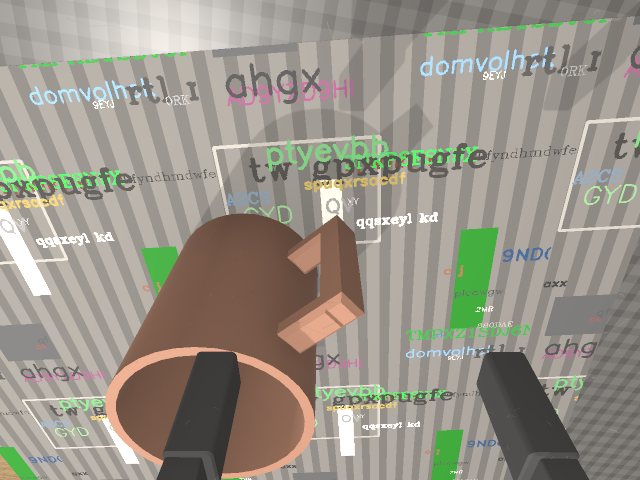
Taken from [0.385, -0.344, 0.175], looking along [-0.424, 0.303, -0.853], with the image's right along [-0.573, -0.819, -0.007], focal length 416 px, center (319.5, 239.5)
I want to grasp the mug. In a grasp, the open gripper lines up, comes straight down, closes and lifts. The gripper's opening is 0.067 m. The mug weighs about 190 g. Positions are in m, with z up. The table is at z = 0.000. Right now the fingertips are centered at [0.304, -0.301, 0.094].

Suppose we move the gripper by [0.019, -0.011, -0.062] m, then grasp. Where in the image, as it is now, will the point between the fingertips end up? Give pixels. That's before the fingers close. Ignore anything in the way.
[346, 200]

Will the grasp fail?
Yes.
